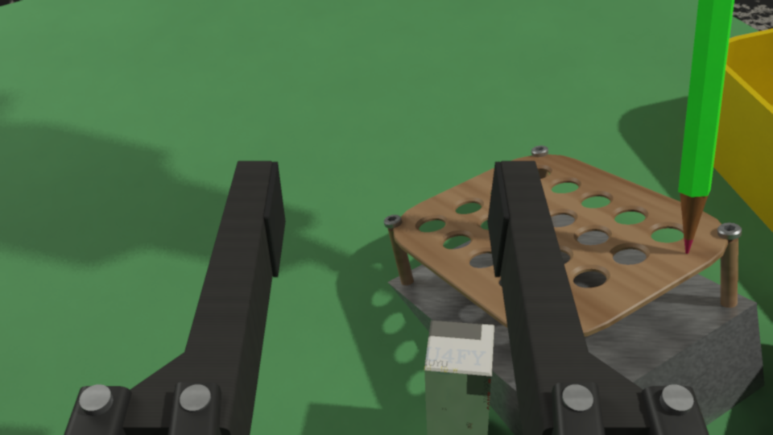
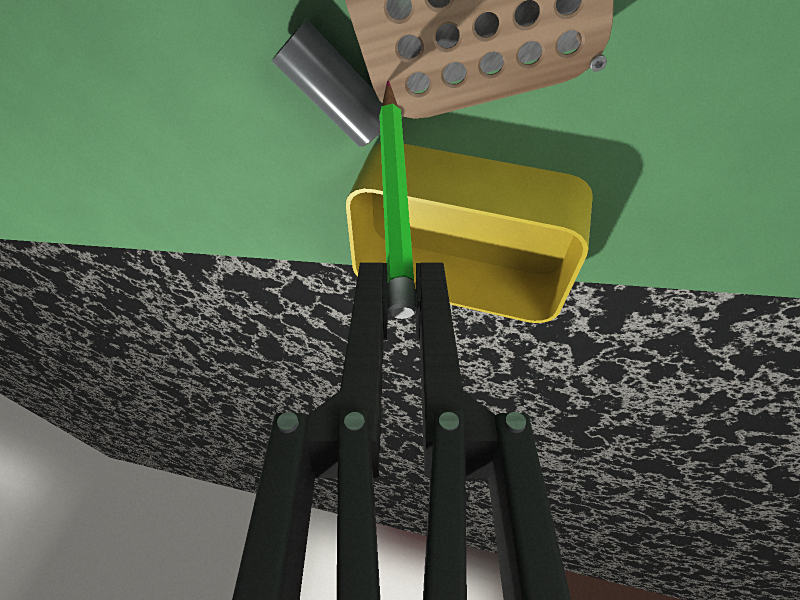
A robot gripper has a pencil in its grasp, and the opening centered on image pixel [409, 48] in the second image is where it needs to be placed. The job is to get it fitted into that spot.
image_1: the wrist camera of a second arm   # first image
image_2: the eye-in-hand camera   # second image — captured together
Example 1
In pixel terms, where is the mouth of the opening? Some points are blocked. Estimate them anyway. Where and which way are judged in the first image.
(629, 253)

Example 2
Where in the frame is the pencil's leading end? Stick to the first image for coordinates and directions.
(687, 253)

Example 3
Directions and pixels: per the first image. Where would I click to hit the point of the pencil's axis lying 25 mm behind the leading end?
(696, 175)

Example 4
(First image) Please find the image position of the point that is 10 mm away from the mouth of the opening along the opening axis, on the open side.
(627, 225)

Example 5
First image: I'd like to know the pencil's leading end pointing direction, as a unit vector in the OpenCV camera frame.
[0.07, 0.90, 0.43]

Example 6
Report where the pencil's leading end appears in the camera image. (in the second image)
(388, 81)

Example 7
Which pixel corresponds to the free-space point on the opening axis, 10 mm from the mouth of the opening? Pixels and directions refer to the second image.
(410, 59)

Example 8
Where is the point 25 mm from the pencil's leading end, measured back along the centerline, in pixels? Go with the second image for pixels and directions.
(390, 120)

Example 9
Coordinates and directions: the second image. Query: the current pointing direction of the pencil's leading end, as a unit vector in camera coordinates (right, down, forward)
[-0.05, -0.86, 0.51]

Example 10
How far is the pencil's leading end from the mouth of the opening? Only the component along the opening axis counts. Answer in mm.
0.2 mm

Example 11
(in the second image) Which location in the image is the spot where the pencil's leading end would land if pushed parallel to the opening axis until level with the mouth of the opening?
(388, 80)

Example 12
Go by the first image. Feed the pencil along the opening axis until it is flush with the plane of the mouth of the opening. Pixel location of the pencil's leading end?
(687, 253)

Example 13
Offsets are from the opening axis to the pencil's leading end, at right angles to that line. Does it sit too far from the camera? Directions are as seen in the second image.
Yes.

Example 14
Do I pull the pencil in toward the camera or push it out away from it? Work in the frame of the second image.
Pull it in toward the camera, 13.4 mm.

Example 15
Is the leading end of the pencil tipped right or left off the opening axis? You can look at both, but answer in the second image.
Left

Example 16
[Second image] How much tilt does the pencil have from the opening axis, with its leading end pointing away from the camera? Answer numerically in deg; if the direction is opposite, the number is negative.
-9

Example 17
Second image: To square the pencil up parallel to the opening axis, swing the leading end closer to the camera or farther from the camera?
Farther
